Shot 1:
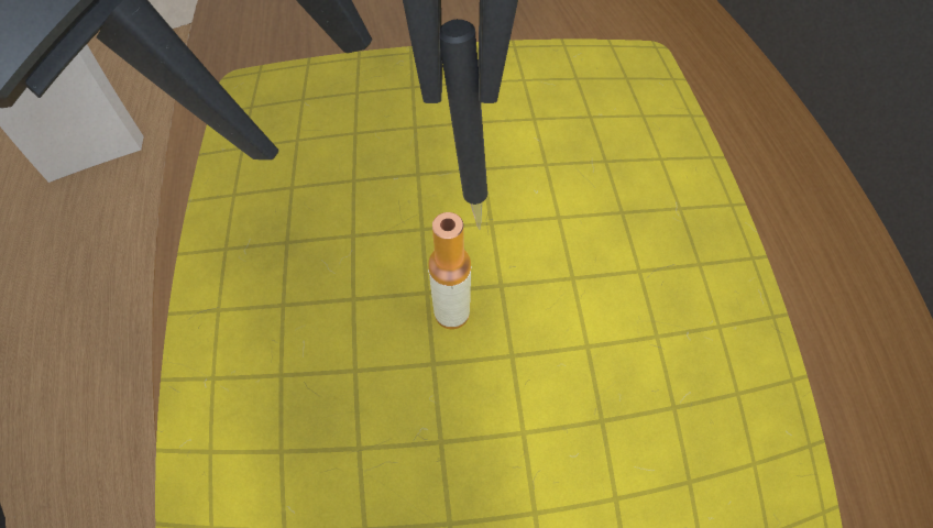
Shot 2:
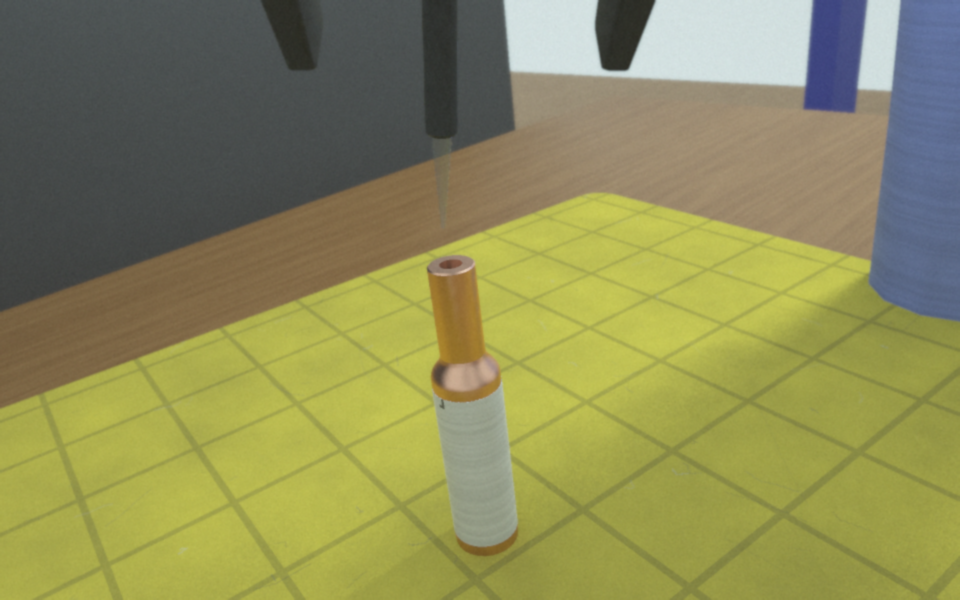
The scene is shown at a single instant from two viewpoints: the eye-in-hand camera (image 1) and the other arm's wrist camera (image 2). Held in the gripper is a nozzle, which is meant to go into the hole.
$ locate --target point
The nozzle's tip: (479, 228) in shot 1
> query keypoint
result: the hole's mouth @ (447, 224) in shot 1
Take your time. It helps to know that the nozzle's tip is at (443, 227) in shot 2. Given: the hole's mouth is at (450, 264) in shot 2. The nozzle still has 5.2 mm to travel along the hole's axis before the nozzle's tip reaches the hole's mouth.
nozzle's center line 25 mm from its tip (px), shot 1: (475, 195)
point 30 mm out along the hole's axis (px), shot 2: (435, 149)
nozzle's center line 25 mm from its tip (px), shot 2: (441, 136)
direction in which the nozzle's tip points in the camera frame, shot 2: [-0.01, 0.89, 0.46]
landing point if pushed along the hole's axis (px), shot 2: (445, 245)
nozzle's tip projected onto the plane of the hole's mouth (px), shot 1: (478, 235)
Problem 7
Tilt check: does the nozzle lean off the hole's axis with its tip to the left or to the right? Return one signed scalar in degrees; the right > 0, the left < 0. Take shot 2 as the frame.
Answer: -6
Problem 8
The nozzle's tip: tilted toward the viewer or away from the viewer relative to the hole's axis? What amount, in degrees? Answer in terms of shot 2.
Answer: 2° away
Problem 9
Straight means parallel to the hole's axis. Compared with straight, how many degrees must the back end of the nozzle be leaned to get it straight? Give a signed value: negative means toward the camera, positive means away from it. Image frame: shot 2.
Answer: +2°
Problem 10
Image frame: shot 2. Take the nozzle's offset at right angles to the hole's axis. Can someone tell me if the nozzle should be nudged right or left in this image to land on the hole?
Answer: It should be nudged right.
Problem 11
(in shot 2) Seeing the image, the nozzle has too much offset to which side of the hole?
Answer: The left
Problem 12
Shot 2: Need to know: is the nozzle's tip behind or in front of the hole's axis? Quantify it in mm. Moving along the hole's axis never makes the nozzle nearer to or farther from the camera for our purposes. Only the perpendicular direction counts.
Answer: 13.2 mm behind
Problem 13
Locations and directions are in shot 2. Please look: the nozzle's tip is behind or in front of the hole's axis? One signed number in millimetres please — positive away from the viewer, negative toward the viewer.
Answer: 13.2
